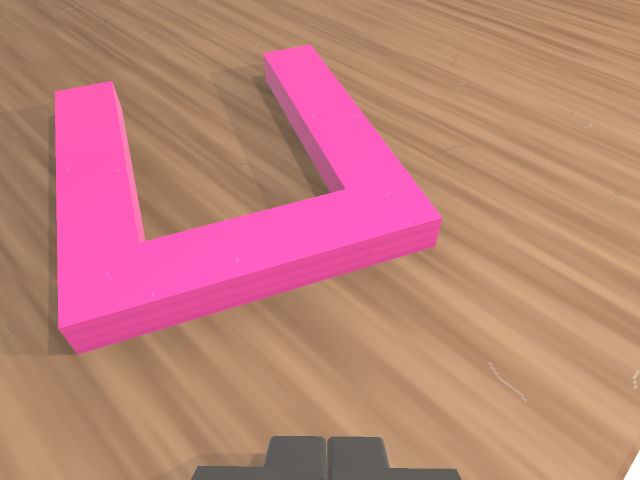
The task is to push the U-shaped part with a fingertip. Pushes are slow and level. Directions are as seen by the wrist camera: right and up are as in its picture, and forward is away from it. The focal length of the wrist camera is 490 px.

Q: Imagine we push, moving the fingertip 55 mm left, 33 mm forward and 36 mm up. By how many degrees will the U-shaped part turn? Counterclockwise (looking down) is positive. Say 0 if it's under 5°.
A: -12
